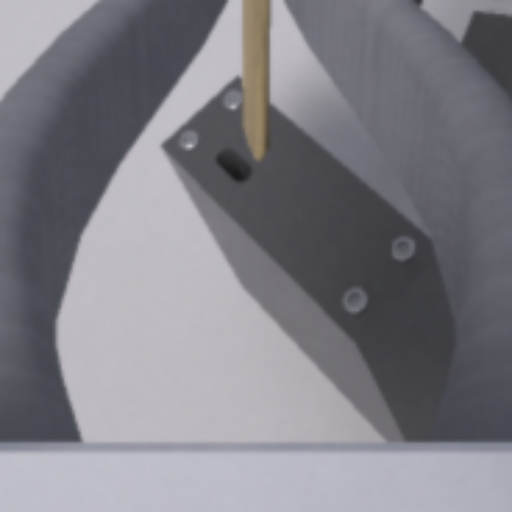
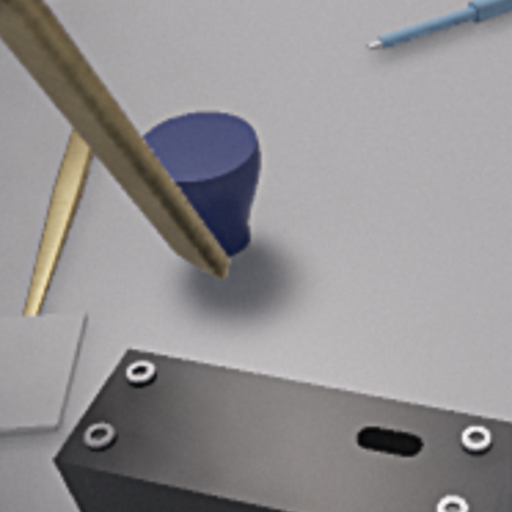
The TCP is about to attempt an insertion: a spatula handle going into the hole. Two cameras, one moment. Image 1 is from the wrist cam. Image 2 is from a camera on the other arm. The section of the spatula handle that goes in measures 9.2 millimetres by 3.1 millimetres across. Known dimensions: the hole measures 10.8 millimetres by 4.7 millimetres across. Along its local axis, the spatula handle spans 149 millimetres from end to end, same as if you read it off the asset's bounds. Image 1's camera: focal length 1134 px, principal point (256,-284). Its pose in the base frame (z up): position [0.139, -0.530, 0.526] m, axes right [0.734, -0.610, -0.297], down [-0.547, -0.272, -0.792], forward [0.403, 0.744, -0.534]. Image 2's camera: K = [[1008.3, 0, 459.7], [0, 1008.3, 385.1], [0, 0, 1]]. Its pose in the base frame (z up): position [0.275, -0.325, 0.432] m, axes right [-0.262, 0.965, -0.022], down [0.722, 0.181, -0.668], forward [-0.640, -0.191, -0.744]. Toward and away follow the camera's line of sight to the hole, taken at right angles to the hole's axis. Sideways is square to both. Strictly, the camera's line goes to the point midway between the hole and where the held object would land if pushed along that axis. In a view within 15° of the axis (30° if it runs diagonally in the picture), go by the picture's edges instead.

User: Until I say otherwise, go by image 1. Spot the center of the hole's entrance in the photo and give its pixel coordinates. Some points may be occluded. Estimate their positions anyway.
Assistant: (233,165)

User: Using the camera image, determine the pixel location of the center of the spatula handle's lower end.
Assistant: (256,150)

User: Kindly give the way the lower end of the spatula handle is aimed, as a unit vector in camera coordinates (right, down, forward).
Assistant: [0.00, 0.94, 0.35]

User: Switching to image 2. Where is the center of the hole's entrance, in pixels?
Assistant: (389,441)

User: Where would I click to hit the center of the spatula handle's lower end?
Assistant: (211,268)

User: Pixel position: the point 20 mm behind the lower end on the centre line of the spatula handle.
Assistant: (152,191)

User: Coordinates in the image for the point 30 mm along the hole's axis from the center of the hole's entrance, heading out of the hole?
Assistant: (372,300)

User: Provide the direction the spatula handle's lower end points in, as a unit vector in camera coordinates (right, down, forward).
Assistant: [0.12, 0.35, 0.93]

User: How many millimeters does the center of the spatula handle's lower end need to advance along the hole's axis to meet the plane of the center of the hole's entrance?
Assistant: 29.8 mm

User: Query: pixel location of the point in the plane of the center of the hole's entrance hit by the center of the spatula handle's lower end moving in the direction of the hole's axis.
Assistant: (249,407)

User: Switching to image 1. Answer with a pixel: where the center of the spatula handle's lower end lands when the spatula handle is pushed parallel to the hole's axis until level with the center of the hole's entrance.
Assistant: (298,233)

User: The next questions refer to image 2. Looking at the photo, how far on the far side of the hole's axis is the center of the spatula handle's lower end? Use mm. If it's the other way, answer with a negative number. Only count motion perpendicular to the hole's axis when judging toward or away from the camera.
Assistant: 12.7

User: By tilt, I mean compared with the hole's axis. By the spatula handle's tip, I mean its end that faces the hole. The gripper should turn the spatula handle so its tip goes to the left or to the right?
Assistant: So the tip goes to the left.

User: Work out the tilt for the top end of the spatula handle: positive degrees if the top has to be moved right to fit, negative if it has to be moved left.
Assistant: +11°

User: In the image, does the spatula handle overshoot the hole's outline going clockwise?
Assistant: Yes.

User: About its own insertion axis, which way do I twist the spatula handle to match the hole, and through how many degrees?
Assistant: Counterclockwise, through 17 degrees.

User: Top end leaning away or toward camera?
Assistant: toward

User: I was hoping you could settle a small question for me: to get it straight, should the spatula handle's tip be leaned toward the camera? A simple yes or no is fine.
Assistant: Yes

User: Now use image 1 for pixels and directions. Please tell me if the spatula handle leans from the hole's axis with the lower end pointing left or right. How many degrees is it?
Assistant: 21 degrees left

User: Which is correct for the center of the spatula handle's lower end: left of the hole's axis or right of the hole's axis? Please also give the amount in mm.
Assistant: 5.5 mm right
